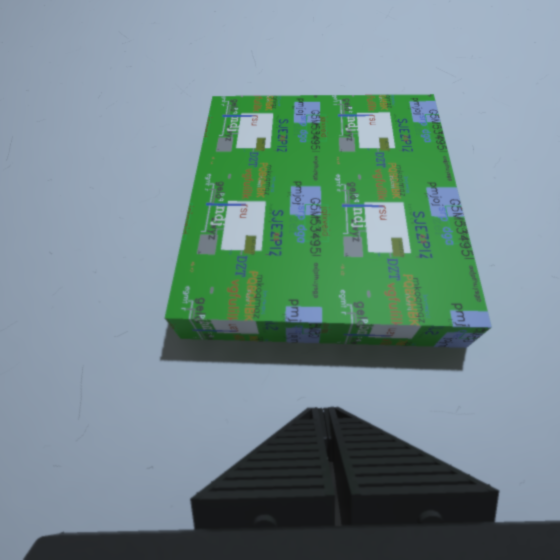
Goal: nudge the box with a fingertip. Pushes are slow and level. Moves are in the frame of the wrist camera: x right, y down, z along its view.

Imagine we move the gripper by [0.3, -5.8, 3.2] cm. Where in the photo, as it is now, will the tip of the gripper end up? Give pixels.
[321, 258]

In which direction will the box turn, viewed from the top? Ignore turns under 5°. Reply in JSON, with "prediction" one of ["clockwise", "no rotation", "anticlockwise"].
{"prediction": "no rotation"}

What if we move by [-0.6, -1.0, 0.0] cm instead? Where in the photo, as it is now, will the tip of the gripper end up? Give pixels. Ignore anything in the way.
[304, 390]
